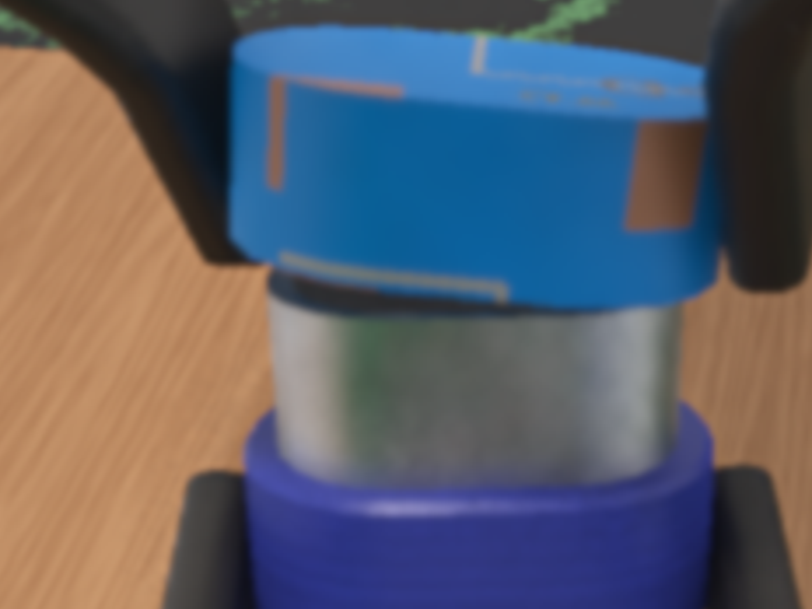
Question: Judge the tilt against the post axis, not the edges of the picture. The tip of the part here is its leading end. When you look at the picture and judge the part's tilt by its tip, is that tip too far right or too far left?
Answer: The tip is too far left.
